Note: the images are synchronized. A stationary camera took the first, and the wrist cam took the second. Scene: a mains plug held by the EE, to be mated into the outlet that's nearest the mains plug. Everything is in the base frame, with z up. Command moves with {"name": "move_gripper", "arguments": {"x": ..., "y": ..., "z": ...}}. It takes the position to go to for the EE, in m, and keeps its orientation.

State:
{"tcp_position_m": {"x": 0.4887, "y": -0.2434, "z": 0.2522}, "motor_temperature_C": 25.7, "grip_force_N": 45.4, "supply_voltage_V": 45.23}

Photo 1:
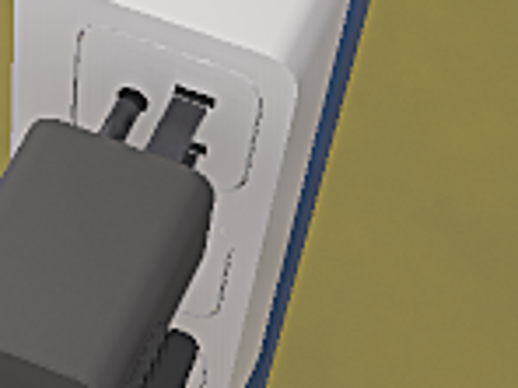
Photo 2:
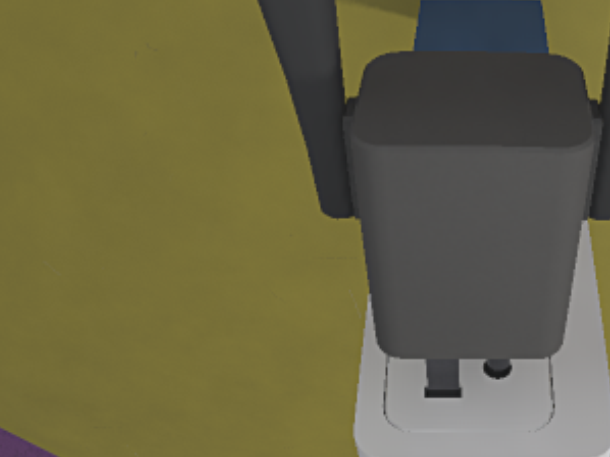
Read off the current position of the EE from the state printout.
{"x": 0.4887, "y": -0.2434, "z": 0.2522}
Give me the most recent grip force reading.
45.4 N
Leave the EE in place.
{"name": "move_gripper", "arguments": {"x": 0.4887, "y": -0.2434, "z": 0.2522}}
